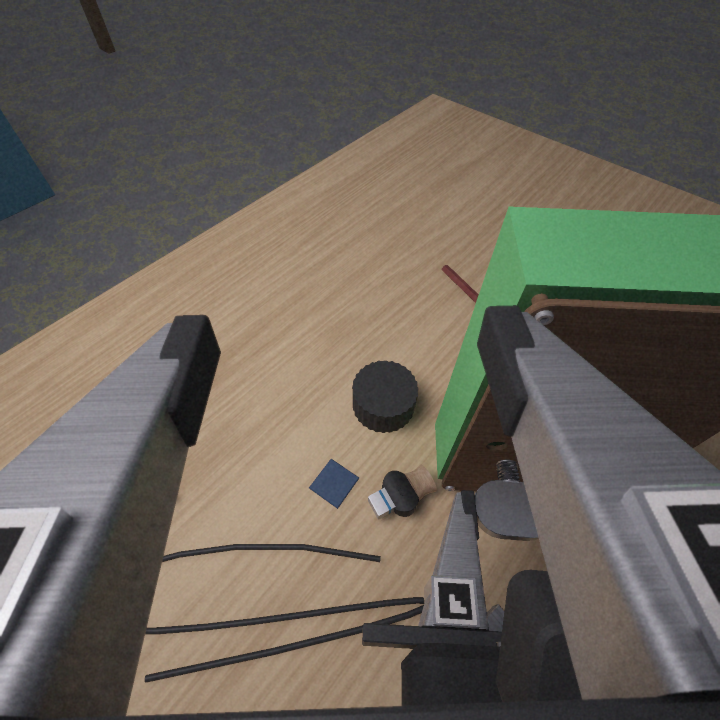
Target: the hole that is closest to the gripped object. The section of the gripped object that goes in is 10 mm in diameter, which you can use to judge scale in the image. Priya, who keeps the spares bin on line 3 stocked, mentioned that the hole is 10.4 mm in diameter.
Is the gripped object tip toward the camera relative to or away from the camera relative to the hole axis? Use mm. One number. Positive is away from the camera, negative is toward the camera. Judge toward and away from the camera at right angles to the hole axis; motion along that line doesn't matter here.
-1.9
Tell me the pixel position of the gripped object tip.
[506, 463]
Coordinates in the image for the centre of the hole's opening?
[496, 446]
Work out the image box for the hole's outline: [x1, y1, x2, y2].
[486, 441, 507, 450]
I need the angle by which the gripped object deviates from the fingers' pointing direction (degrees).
4 degrees
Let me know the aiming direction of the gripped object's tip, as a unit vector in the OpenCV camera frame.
[0.08, -0.82, 0.56]
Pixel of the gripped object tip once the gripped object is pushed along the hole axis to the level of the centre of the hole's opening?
[503, 444]
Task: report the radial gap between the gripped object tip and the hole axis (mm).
3.9 mm
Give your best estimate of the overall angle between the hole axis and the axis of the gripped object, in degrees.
1 degree
